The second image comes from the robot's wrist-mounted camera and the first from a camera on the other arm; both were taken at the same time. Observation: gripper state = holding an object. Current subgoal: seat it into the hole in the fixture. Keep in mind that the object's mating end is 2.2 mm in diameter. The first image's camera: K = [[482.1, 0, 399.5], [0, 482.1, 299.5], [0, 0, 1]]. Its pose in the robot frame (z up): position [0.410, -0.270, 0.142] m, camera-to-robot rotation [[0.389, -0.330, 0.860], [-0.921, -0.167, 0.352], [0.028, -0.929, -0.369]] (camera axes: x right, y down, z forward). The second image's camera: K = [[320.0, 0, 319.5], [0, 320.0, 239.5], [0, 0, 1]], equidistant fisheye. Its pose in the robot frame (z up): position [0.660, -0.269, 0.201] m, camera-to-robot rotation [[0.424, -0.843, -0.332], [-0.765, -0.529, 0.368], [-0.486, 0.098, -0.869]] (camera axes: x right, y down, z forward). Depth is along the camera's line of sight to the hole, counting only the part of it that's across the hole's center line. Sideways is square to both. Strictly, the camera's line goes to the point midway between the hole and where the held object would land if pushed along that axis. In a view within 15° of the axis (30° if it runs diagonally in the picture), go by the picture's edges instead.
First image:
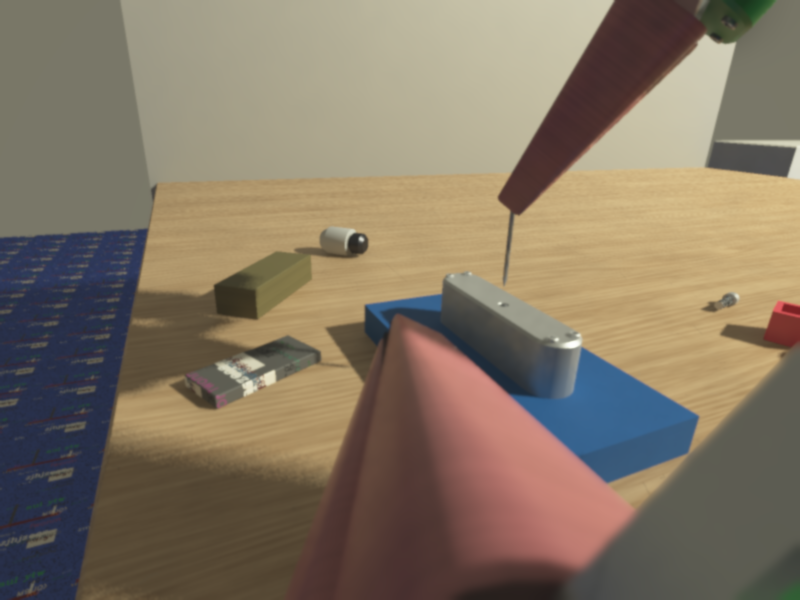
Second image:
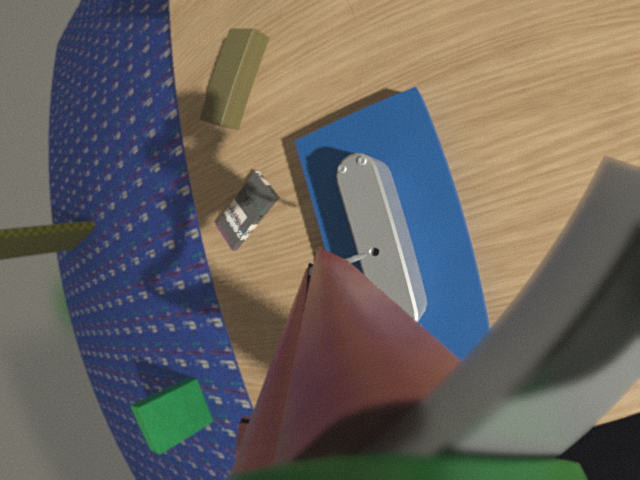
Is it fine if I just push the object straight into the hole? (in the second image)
Yes. It's lined up and straight, so push it straight in.

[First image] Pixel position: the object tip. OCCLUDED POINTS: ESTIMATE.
[504, 286]

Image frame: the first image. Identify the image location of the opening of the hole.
[503, 304]

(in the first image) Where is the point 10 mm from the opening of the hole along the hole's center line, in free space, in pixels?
[505, 284]

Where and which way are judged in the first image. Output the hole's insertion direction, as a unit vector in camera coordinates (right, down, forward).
[-0.03, 0.93, 0.37]

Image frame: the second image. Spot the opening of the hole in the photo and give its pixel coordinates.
[374, 252]

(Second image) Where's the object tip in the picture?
[367, 253]

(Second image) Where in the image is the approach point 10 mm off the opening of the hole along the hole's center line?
[367, 255]

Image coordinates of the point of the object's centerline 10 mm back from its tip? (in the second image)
[358, 257]

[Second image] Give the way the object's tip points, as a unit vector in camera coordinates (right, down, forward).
[0.49, -0.10, 0.87]

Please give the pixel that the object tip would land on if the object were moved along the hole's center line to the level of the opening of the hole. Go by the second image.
[373, 251]

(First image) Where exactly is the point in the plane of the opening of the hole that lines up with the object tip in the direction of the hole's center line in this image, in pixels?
[502, 304]
